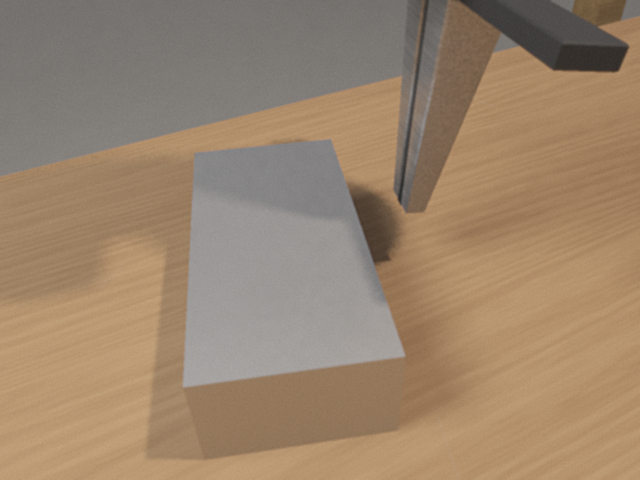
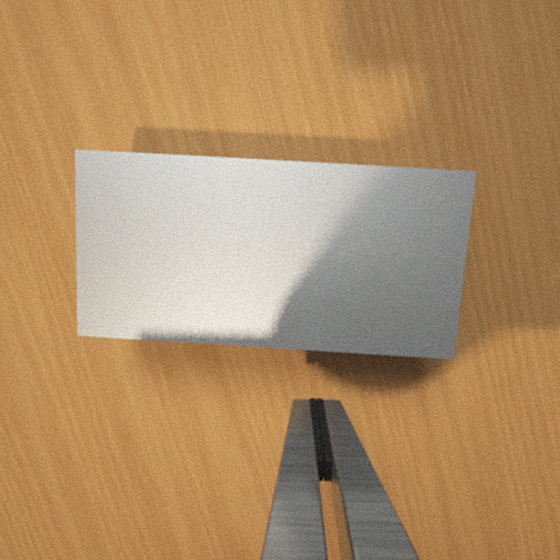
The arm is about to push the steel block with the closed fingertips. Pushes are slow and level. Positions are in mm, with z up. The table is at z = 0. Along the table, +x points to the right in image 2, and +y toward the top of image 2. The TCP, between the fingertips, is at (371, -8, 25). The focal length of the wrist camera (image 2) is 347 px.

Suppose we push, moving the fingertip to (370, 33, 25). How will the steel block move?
It slides, and turns counterclockwise by about 10° (seen from above).
